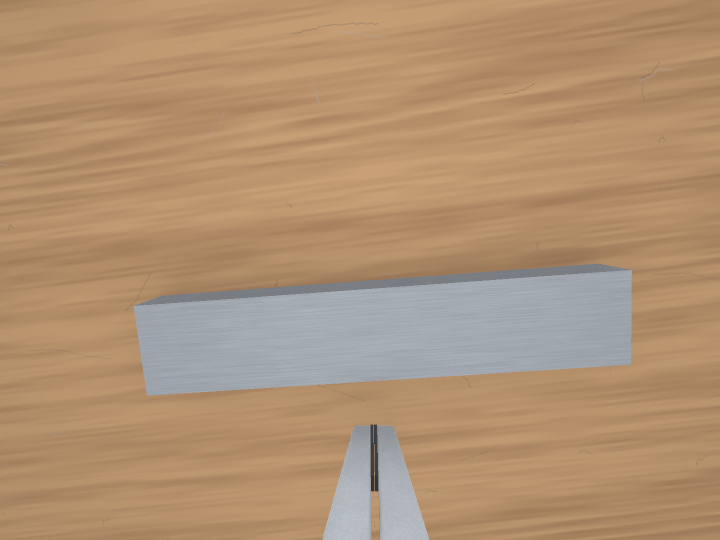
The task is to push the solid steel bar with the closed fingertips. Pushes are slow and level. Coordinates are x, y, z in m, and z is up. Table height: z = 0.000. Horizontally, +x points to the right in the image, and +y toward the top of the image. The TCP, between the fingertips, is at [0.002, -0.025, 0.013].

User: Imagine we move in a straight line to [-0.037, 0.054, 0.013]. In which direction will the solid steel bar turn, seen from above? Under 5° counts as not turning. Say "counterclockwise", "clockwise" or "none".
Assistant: clockwise

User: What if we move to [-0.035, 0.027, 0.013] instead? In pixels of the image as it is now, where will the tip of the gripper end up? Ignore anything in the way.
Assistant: [281, 308]

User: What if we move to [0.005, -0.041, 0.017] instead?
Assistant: [382, 474]

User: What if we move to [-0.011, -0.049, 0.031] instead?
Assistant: [339, 517]
